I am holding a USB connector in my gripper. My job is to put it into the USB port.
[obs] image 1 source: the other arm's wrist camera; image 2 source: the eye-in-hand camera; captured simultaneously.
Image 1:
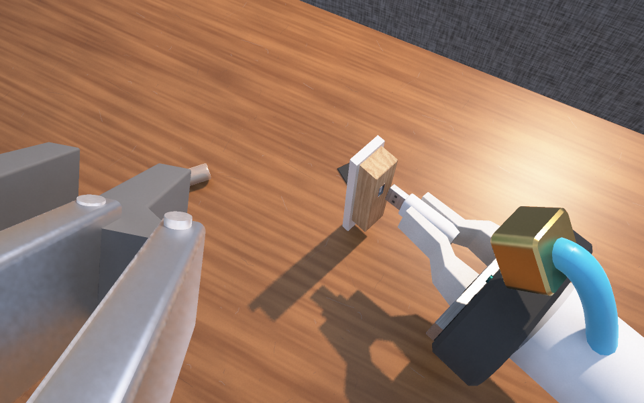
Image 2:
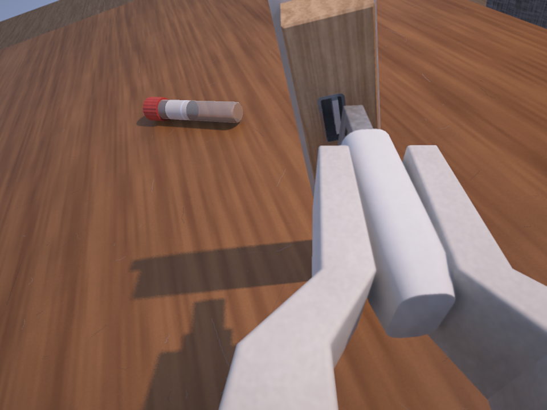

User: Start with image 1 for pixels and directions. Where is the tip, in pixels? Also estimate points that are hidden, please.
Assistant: [389, 191]

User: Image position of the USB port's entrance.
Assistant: [381, 190]

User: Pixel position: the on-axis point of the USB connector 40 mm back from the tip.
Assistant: [442, 232]

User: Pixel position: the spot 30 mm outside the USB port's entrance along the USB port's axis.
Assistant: [418, 223]

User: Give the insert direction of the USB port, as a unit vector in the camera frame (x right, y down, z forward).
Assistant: [-0.70, -0.65, 0.31]

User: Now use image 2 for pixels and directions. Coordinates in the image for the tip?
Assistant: [349, 127]

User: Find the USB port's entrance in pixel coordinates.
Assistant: [333, 120]

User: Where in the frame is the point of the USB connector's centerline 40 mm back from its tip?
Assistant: [402, 272]

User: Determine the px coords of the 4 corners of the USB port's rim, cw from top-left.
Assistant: [320, 100], [341, 95], [346, 138], [327, 142]

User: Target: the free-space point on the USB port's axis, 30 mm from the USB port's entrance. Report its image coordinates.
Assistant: [351, 212]

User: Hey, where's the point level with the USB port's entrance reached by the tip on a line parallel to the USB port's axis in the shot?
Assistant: [347, 118]

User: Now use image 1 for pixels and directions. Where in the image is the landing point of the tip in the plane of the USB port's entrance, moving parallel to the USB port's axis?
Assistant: [384, 187]

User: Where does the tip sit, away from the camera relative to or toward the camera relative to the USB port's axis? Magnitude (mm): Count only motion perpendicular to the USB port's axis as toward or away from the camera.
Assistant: away, 1.5 mm

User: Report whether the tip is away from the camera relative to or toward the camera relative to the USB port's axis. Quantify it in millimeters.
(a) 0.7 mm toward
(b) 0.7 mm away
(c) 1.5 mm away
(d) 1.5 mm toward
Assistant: c

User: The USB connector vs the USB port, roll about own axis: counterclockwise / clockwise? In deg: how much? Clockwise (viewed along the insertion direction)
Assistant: clockwise, 13 deg

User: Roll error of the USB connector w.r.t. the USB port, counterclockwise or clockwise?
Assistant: clockwise

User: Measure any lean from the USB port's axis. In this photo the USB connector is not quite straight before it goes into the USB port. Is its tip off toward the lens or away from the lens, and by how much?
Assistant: Toward the lens, 2°

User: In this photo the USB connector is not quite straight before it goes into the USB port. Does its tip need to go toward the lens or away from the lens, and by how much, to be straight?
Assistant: Away from the lens, 2°

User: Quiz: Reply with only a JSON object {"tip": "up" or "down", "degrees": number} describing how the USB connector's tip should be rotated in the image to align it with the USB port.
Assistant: {"tip": "up", "degrees": 4}

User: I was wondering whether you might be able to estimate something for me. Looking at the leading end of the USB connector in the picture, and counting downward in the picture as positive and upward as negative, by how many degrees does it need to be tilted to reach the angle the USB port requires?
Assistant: -4°
